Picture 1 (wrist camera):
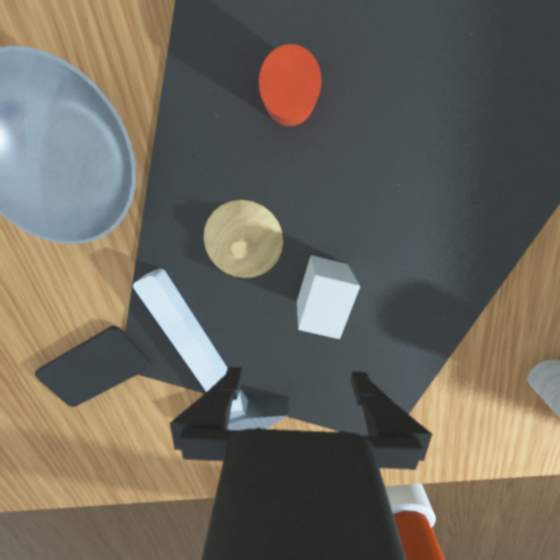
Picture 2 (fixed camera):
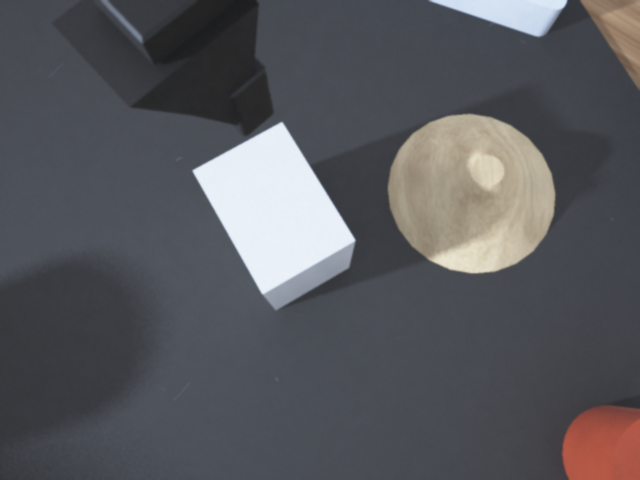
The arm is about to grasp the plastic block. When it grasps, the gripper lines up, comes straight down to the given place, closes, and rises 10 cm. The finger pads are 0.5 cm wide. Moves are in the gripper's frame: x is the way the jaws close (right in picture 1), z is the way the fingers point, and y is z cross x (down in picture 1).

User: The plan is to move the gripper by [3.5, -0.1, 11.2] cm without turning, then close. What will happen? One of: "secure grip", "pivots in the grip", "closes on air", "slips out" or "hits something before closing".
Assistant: secure grip
